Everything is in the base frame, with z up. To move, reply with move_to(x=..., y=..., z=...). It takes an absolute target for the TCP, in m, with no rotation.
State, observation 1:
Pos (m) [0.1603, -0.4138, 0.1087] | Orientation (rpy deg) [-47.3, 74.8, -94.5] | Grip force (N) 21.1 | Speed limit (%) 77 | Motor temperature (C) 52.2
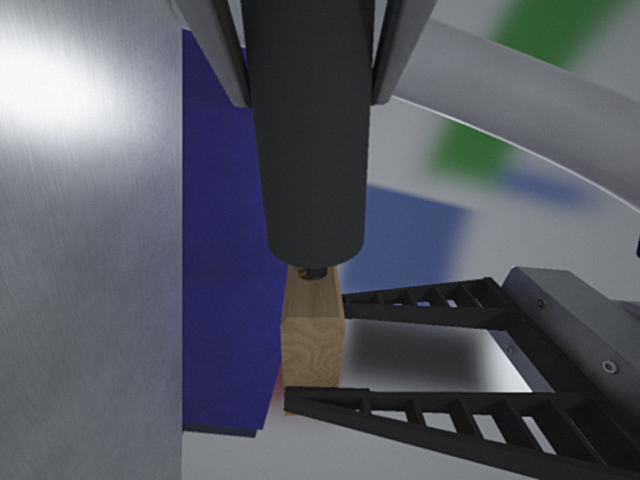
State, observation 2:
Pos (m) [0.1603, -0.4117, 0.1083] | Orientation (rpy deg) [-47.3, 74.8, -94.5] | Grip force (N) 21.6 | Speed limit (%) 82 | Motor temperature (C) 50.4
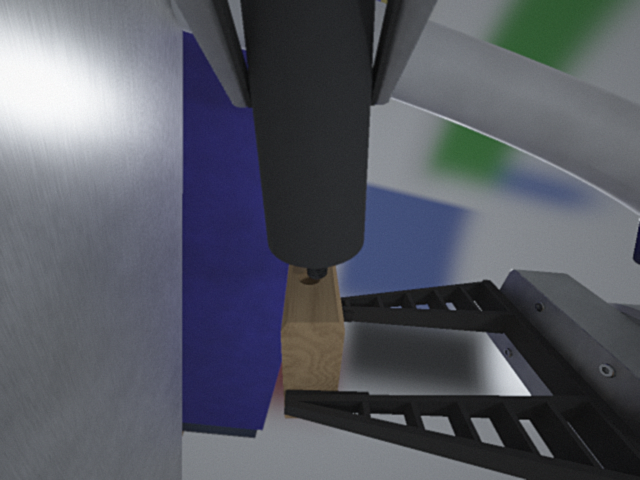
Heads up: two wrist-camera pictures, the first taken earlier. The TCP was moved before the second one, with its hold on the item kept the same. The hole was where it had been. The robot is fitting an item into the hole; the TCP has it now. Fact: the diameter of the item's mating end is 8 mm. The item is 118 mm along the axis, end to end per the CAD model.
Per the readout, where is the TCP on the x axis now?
0.1603
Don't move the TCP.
move_to(x=0.1603, y=-0.4117, z=0.1083)
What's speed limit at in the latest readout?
82%
